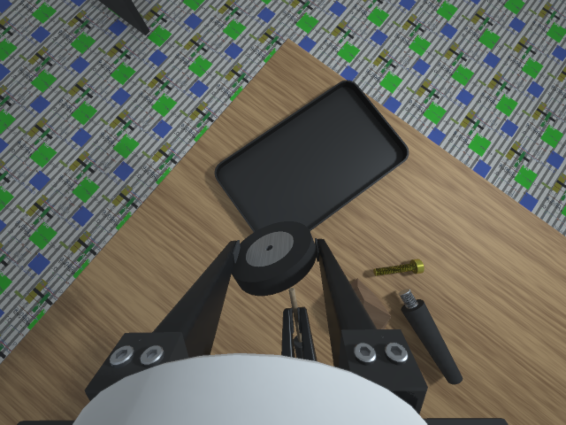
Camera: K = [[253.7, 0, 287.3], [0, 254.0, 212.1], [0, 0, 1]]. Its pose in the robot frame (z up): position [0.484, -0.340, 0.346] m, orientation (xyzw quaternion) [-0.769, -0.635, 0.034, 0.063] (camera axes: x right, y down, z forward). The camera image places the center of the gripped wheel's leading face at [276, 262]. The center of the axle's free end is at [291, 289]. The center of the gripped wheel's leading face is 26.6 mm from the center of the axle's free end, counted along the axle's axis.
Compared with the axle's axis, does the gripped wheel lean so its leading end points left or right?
Right
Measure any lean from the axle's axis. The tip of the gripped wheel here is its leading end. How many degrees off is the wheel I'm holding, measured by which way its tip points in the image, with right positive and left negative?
12.2°
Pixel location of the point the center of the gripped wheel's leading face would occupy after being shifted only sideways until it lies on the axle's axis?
[285, 256]
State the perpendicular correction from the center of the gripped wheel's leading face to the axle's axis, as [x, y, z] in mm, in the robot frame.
[-2.3, 5.9, -3.4]
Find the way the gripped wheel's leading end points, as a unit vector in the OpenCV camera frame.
[0.34, 0.81, 0.47]
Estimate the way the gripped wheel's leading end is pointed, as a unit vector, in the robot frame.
[0.79, 0.21, -0.57]
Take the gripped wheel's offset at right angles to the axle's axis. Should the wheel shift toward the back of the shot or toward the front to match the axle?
Toward the back
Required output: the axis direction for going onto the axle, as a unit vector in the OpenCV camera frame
[0.14, 0.89, 0.44]
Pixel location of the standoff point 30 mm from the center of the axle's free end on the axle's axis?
[284, 251]
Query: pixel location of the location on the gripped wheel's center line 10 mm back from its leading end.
[270, 249]
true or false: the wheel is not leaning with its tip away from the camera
false
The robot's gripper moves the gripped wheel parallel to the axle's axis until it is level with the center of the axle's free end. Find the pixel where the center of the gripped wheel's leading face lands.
[283, 295]
